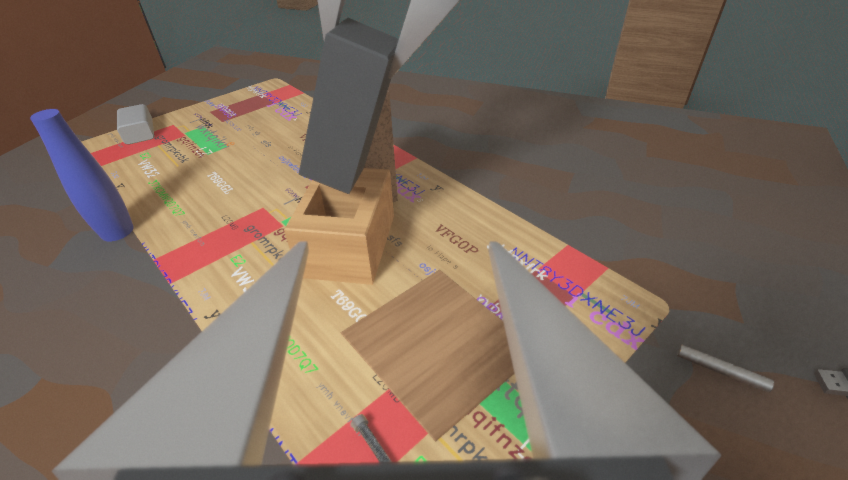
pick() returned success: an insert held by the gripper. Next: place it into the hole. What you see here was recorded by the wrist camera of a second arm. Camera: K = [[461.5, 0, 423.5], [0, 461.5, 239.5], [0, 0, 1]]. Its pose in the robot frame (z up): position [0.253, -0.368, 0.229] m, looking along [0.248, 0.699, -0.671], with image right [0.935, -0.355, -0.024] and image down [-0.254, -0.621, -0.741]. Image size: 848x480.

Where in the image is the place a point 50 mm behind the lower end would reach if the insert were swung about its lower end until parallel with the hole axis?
(318, 97)

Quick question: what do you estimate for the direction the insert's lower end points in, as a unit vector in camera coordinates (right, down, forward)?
[-0.33, 0.70, 0.63]

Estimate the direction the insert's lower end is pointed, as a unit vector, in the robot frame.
[-0.33, 0.12, -0.94]

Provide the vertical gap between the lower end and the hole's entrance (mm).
23 mm

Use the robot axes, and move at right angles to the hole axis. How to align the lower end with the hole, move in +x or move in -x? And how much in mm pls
-x, 1 mm

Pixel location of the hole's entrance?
(335, 200)

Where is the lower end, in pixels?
(332, 172)

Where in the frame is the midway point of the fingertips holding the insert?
(359, 64)

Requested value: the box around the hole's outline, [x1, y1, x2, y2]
[302, 184, 366, 218]

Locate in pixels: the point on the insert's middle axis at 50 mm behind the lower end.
(350, 101)

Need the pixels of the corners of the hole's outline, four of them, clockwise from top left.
(319, 184), (366, 187), (353, 218), (302, 214)

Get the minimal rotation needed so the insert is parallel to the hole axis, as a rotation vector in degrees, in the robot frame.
[-7, -19, 0]

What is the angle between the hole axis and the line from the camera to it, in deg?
53.9°

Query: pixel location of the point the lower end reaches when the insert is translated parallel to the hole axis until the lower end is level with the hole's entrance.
(337, 201)
